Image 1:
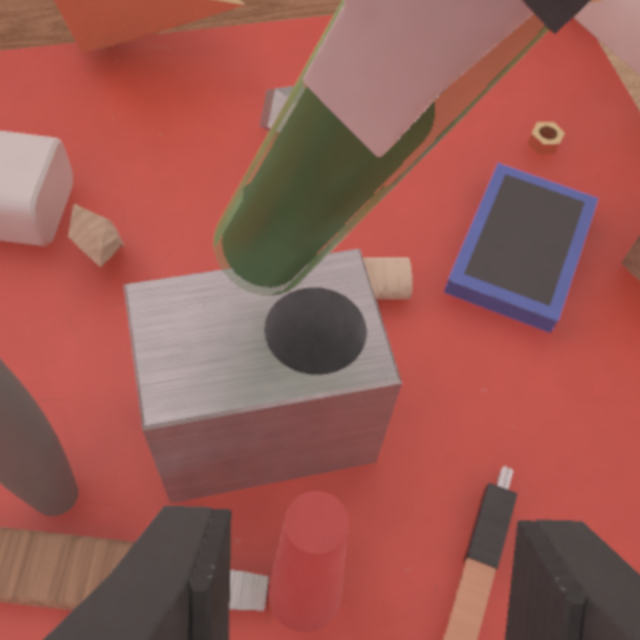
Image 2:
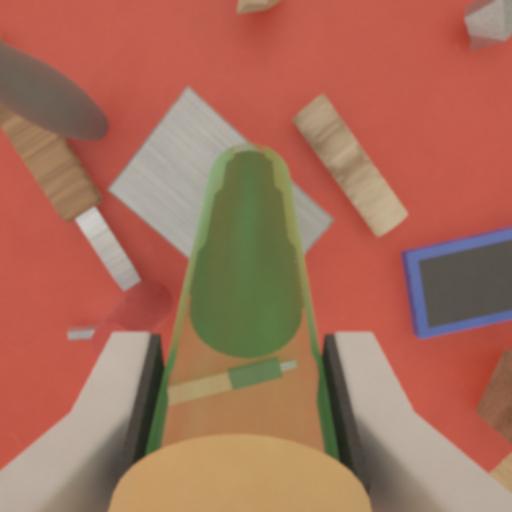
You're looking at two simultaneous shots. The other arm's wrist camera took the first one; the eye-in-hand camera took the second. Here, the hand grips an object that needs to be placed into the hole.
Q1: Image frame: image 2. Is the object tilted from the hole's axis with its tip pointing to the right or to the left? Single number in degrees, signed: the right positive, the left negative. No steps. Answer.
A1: +1
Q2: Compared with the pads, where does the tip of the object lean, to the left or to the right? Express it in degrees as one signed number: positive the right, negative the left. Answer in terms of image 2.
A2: +1
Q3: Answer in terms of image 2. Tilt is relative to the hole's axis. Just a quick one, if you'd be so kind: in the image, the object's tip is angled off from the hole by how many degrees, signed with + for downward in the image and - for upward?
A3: -22°
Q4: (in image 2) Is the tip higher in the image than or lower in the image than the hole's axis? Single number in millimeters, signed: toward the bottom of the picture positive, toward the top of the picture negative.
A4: -19
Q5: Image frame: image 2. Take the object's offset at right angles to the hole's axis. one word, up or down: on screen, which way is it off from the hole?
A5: up
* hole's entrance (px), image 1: [315, 329]
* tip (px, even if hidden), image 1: [262, 248]
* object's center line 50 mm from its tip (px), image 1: [330, 158]
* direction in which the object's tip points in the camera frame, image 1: [-0.35, 0.22, 0.91]
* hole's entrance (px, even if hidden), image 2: [248, 239]
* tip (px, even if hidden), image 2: [249, 184]
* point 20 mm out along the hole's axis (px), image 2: [249, 242]
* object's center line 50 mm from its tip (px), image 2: [247, 258]
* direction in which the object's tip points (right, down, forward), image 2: [0.02, -0.58, 0.82]
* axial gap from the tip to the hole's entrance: 22 mm
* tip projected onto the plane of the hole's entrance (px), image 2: [248, 187]
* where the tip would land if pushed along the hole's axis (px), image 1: [263, 296]
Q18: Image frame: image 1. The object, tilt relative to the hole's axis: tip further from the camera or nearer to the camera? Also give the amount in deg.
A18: further, 14 degrees
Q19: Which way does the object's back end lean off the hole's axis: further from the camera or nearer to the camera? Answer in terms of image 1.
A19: nearer
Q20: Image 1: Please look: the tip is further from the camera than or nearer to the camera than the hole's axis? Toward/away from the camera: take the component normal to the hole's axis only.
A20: further
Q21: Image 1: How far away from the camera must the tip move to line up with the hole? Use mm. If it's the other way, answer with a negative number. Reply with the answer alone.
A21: -11
